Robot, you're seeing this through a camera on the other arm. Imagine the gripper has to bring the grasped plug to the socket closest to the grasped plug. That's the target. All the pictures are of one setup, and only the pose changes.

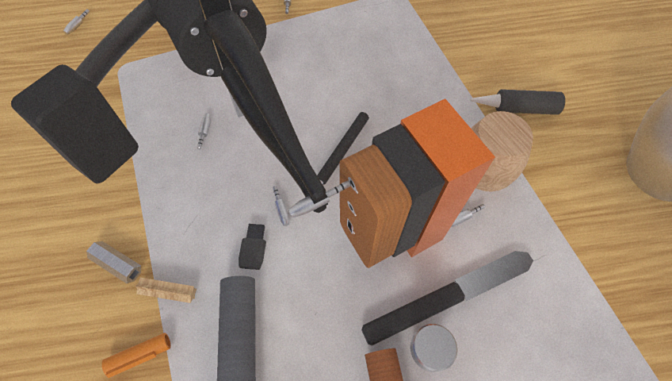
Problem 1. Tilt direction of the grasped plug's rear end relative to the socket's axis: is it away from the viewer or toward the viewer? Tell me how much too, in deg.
0.9° away
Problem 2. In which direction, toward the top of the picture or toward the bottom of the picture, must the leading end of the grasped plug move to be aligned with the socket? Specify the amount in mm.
1 mm down
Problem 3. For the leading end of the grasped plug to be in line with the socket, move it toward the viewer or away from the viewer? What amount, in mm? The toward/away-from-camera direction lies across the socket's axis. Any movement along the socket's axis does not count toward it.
3 mm toward
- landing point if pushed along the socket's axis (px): [350, 182]
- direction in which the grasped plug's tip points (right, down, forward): [0.87, -0.45, 0.20]

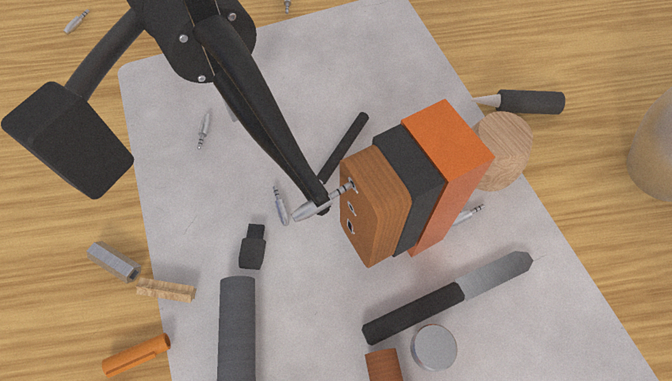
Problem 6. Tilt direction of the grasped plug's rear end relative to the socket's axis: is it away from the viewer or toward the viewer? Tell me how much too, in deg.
0.6° toward
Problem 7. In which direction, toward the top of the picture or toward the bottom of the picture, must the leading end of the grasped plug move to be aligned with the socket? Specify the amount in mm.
0 mm
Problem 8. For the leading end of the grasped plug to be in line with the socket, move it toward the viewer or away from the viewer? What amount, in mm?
0 mm
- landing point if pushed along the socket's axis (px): [352, 183]
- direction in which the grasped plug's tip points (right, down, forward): [0.84, -0.49, 0.23]

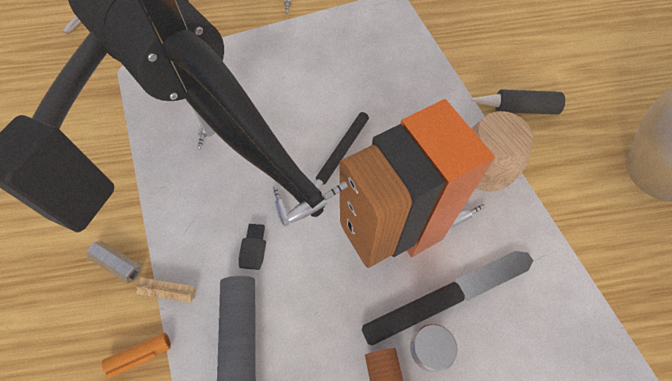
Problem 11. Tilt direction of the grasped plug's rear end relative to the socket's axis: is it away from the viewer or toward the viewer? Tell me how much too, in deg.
8.2° away
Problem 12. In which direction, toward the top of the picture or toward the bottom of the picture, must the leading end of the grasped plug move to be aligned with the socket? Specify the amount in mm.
1 mm down
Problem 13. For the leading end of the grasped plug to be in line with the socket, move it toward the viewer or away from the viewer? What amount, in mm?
0 mm
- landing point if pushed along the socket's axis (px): [351, 181]
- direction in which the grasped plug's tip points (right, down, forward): [0.85, -0.51, 0.08]

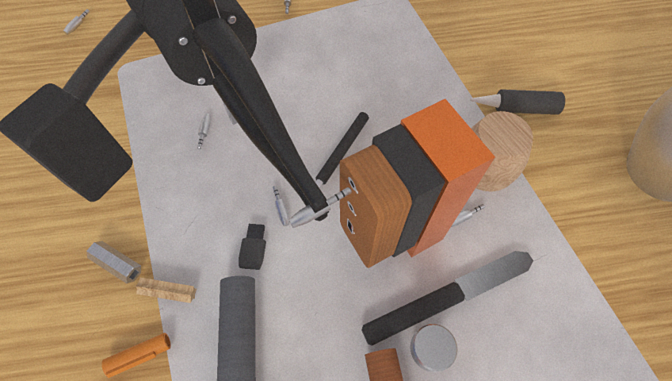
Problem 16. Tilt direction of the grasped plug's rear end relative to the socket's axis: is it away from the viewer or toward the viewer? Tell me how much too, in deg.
0.4° toward
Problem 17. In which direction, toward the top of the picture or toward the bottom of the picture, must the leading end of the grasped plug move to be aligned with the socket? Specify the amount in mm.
2 mm up
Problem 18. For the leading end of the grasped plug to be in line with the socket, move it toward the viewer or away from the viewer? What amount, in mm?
1 mm away
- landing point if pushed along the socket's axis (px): [354, 187]
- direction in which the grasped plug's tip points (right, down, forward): [0.85, -0.48, 0.23]

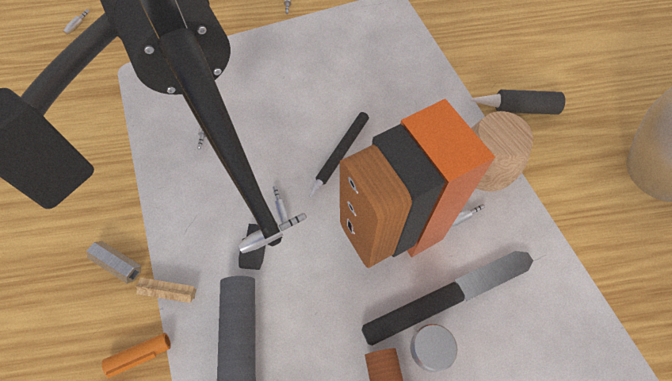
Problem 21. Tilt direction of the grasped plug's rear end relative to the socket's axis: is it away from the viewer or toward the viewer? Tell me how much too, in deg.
0.0°
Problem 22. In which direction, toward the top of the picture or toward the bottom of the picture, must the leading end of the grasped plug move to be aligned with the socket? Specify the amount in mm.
3 mm up
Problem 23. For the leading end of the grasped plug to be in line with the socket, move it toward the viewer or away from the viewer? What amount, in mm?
4 mm away
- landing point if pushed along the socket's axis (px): [357, 188]
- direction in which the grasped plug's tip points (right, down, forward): [0.87, -0.44, 0.22]

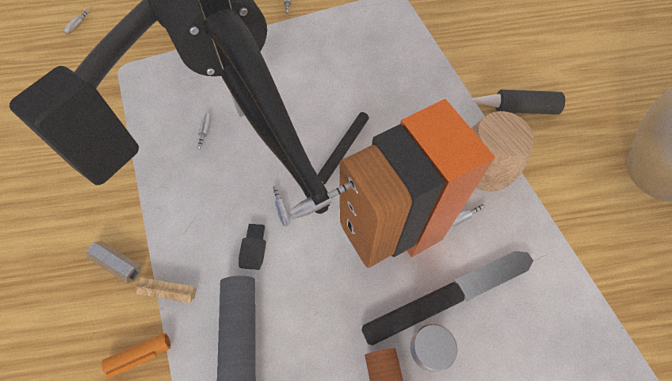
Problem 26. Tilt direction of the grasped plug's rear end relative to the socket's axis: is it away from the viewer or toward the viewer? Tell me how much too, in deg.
0.0°
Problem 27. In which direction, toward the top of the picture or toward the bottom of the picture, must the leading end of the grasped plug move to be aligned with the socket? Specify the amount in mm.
0 mm
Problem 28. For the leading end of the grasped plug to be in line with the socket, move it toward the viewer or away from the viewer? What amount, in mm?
0 mm
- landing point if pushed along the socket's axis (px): [352, 183]
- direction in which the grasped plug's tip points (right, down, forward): [0.87, -0.44, 0.22]

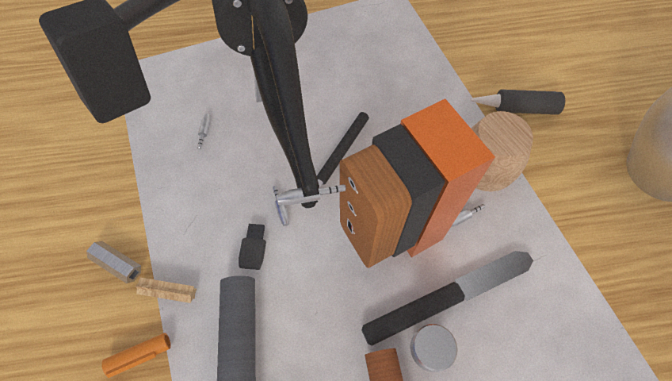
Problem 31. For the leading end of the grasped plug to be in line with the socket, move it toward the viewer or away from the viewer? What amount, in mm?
2 mm away
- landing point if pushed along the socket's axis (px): [353, 183]
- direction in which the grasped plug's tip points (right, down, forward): [0.96, -0.17, 0.24]

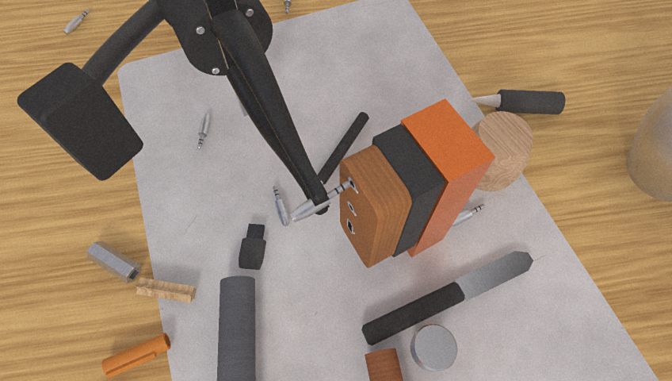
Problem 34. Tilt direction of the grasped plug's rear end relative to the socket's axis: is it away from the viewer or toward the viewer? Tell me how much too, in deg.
3.6° away
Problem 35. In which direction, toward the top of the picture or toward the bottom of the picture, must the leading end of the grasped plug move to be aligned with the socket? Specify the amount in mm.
1 mm down
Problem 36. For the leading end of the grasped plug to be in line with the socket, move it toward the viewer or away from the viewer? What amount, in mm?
1 mm toward
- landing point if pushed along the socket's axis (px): [351, 182]
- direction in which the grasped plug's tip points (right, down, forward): [0.85, -0.51, 0.16]
